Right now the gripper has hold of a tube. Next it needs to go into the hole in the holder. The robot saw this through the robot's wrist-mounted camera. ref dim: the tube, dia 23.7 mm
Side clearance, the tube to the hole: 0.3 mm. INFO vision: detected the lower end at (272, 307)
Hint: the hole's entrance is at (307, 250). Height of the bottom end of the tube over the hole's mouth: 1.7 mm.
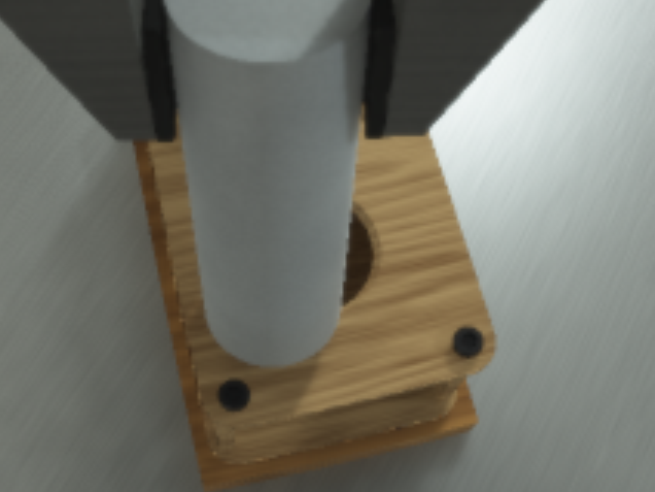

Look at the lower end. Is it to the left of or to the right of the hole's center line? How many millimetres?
left, 4.7 mm

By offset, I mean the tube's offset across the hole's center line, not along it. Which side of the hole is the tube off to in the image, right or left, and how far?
Left, 4.7 mm

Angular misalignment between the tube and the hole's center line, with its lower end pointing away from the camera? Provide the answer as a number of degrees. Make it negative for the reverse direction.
-8

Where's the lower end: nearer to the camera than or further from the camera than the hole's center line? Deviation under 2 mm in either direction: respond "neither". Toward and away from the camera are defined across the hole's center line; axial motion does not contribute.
nearer

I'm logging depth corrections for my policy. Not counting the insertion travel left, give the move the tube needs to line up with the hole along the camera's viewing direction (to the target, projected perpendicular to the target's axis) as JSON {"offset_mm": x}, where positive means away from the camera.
{"offset_mm": 12.3}

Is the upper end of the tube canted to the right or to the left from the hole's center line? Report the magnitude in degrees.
left, 3°

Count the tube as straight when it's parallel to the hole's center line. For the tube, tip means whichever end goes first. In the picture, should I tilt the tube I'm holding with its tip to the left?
Yes
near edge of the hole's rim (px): (299, 313)
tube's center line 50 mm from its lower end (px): (270, 139)
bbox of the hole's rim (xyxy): [241, 190, 373, 313]
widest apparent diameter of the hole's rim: 133 px
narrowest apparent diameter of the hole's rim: 123 px
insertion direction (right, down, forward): [-0.04, 0.49, 0.87]
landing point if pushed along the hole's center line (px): (272, 310)
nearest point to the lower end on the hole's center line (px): (308, 247)
